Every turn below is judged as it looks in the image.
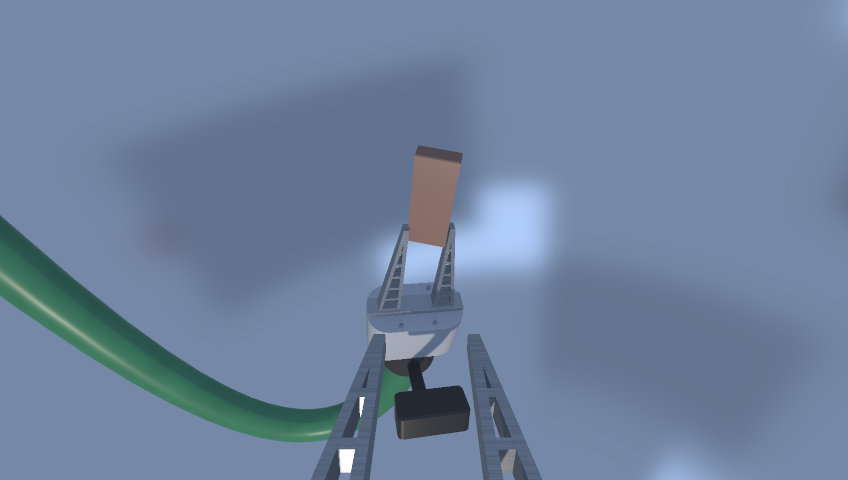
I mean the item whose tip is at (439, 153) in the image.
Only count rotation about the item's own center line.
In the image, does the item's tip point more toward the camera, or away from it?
toward

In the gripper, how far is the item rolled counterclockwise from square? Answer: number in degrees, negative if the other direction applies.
-19

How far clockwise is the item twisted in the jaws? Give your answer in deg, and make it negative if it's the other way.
19
